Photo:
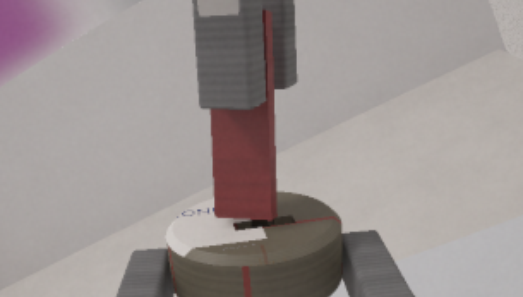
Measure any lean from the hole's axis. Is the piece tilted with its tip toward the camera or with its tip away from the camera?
It's tilted 9° with its tip toward the camera.
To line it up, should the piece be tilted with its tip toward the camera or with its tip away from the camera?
Tilt it 9° with its tip away from the camera.
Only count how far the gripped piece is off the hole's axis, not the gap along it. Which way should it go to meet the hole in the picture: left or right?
Right
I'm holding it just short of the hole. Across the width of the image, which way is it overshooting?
To the left.
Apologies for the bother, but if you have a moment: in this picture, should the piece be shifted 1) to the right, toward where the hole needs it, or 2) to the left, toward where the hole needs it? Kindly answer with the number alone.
1
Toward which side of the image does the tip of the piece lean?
Left
